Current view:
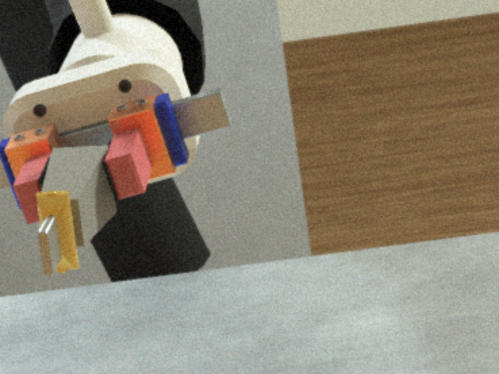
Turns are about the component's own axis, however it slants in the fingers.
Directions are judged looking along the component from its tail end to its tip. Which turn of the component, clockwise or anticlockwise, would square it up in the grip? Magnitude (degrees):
Clockwise, 11.9 degrees
